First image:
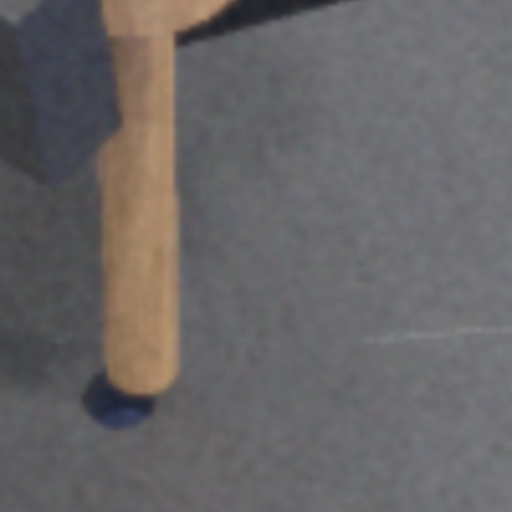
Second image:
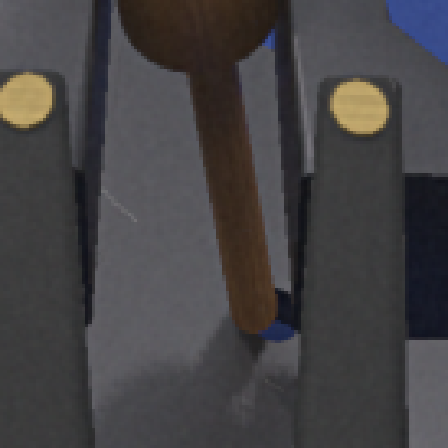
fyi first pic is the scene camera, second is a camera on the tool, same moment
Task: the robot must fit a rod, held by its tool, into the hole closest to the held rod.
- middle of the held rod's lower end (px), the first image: (141, 365)
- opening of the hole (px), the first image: (120, 397)
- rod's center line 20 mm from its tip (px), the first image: (138, 206)
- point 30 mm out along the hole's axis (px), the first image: (88, 177)
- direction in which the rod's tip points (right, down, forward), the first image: [-0.07, 0.49, 0.87]
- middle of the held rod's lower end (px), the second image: (253, 306)
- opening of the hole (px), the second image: (276, 314)
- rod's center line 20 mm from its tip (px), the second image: (233, 191)
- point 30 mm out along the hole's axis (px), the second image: (272, 137)
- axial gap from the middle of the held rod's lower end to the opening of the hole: 1.5 mm
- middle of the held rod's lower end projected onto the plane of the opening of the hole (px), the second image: (253, 315)
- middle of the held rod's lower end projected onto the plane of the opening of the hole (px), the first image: (143, 376)
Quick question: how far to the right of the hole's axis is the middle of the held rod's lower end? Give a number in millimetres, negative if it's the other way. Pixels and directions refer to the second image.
-2.6
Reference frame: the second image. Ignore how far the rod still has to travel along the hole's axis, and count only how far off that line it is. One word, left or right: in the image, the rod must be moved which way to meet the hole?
right
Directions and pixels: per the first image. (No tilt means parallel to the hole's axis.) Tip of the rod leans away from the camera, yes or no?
No
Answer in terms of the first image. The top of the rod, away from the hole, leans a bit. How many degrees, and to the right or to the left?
4.0° to the right
